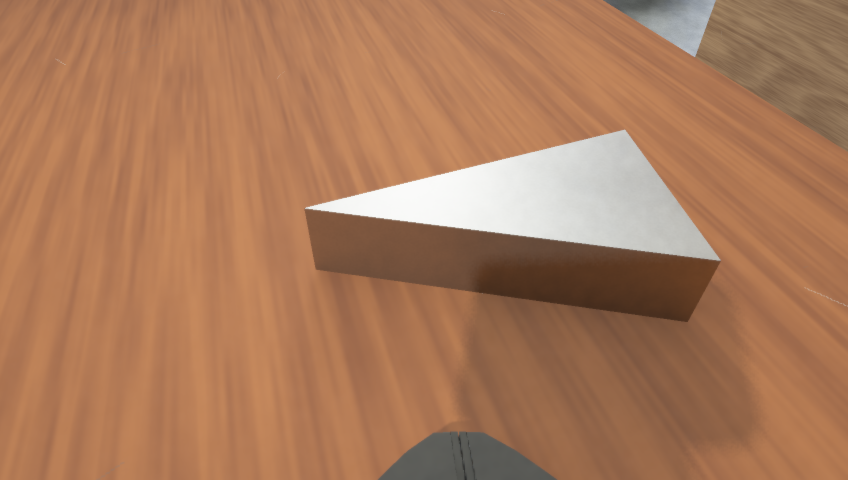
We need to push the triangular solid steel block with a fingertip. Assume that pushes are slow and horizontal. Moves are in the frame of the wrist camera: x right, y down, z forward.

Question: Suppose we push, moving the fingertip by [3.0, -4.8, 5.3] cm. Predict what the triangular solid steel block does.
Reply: It slides along with almost no turn.
